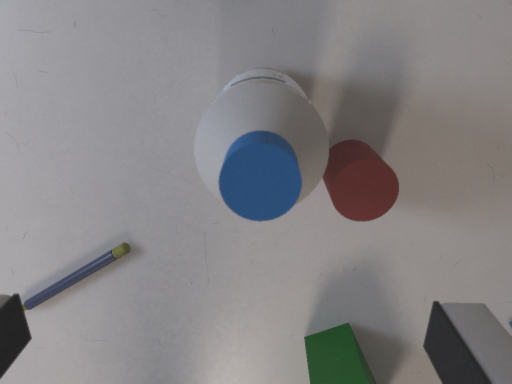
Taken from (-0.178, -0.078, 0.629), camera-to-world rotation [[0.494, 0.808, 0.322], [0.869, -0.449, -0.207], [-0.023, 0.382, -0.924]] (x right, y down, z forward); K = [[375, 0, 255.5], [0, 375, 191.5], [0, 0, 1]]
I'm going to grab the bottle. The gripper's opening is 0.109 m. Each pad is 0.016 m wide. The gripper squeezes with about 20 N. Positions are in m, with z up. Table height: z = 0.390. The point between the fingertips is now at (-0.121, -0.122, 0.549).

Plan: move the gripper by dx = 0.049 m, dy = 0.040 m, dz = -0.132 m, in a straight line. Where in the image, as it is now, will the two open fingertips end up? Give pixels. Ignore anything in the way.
(254, 199) and (432, 202)

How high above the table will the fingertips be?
0.027 m

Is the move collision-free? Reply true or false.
true

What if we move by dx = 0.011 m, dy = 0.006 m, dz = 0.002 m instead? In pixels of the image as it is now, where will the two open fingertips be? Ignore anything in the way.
(67, 340) and (466, 348)

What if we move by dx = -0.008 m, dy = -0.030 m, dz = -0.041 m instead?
(17, 257) and (300, 261)

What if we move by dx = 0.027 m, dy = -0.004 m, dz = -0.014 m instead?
(98, 348) and (428, 355)
